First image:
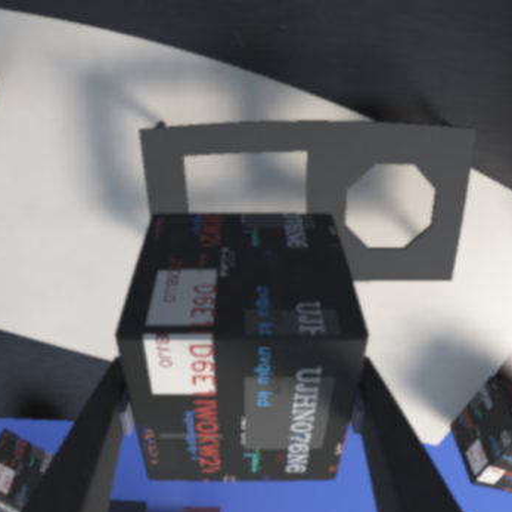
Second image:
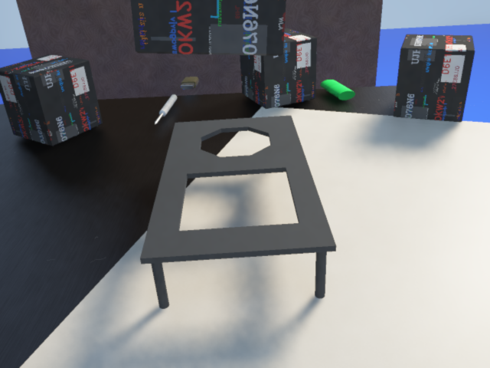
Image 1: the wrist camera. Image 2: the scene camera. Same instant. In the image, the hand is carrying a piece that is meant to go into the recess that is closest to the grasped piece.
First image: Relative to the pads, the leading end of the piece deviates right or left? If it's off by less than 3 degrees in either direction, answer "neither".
neither
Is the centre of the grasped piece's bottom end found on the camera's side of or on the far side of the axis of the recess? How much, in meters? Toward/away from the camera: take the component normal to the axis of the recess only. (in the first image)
camera's side, 0.005 m
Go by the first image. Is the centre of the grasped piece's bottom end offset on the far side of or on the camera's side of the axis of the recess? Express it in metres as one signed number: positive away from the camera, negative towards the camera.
-0.005
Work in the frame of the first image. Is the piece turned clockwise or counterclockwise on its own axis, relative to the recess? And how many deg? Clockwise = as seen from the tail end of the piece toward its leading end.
clockwise, 2 degrees
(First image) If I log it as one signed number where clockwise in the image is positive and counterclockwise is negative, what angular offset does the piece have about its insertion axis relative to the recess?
2°
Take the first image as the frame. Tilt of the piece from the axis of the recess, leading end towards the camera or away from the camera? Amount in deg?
towards, 4 degrees
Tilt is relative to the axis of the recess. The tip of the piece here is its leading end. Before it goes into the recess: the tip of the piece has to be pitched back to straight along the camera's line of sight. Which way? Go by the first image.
Away from the lens
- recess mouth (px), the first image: (247, 210)
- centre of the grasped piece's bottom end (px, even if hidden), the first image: (241, 285)
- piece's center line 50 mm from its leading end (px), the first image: (241, 389)
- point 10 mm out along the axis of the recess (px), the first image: (247, 217)
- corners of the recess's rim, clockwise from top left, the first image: (183, 156), (307, 151), (305, 260), (193, 264)
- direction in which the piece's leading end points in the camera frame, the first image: [0.00, -0.67, 0.74]
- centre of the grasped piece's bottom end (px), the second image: (214, 39)
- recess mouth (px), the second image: (237, 195)
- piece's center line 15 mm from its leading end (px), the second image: (213, 3)
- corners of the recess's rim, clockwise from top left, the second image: (186, 173), (285, 167), (299, 222), (177, 230)
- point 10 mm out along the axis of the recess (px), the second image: (236, 179)
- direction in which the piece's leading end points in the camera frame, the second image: [-0.02, 0.87, 0.49]
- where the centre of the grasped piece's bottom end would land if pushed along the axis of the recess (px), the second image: (227, 198)
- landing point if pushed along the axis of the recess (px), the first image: (241, 200)
